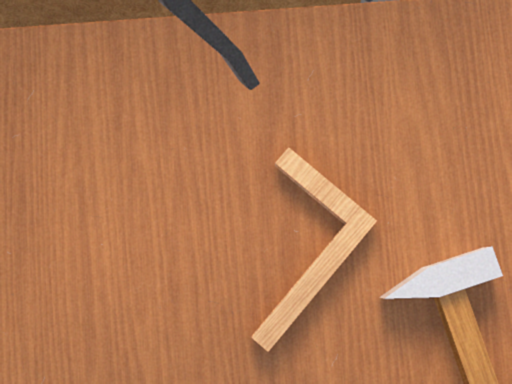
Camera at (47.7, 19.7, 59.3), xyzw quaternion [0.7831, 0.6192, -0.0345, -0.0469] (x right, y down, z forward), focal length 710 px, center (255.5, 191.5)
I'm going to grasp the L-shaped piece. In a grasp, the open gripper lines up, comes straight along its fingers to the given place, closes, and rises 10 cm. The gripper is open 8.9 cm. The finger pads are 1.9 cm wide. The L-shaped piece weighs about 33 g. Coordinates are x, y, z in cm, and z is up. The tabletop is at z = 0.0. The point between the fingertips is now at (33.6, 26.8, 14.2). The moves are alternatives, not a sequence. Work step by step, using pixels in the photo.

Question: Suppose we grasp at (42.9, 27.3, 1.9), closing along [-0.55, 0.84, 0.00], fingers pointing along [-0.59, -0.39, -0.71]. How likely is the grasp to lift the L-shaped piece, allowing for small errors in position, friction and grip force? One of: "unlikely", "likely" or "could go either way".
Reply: Open fingertips: (292, 235) and (367, 156)
Their height above the table: 1.9 cm
Way in: clear.
The fingers overlap it by 0.4 cm from their tips.
Width at the pads: 1.6 cm
Once gripped, the pads press on it about 5° from head-on.
Weight: about 33 g
Center of mass: (315, 245)
The pads can hold that.
Answer: likely

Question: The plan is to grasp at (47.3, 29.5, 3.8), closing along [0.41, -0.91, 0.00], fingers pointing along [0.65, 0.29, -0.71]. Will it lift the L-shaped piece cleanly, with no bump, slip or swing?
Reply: Open fingertips: (328, 274) and (417, 205)
Their height above the table: 3.8 cm
Way in: clear.
Between the pads: nothing. They close 2.3 cm to the side of it.
Answer: No

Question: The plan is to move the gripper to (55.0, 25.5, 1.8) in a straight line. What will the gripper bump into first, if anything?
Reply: Path of the gripper's tip: (308, 38) to (345, 347)
Height above the table: 14.2 cm to 1.8 cm
After 23.4 cm, a finger hits the hammer at (386, 297).
Answer: The hammer

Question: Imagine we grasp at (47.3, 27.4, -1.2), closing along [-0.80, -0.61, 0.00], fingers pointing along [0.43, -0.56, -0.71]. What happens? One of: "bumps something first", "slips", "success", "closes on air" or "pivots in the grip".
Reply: Open fingertips: (300, 216) and (382, 282)
Their height above the table: -1.2 cm
Way in: a finger hits the L-shaped piece at (320, 174).
Answer: bumps something first

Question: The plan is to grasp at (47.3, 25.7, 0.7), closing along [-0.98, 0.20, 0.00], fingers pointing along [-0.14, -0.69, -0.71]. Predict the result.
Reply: Open fingertips: (320, 198) and (325, 307)
Their height above the table: 0.7 cm
Way in: a finger hits the L-shaped piece at (346, 195).
Answer: A finger hits the L-shaped piece on the way in.
